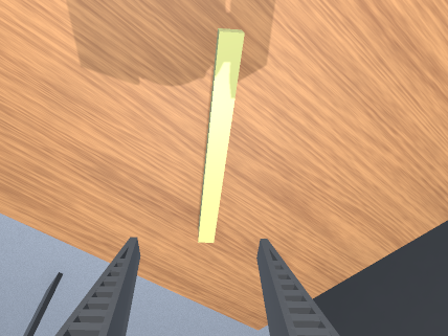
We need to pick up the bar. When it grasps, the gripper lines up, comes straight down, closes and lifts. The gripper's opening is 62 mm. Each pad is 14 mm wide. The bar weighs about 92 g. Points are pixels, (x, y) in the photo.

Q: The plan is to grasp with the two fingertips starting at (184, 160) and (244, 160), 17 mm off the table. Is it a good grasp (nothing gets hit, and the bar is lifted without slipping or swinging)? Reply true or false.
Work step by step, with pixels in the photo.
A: Way in: clear.
The fingers overlap it by 6 mm from their tips.
Width at the pads: 20 mm
Once gripped, the pads press on it head-on.
Weight: about 92 g
Center of mass: (215, 157), 0 mm horizontally from the middle of where it's gripped
The pads can hold that.
Answer: true
